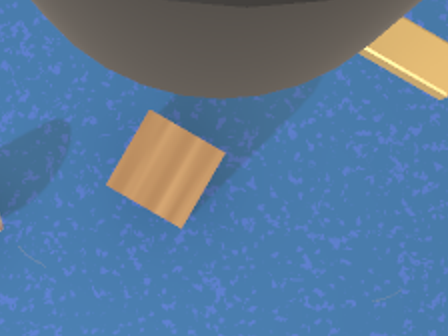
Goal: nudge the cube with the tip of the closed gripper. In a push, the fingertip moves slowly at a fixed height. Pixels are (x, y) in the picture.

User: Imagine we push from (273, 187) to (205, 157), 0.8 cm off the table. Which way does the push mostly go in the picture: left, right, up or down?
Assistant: left

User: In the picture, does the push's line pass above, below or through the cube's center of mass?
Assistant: Above it

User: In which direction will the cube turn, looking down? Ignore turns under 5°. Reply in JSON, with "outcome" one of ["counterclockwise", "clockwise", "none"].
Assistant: {"outcome": "counterclockwise"}
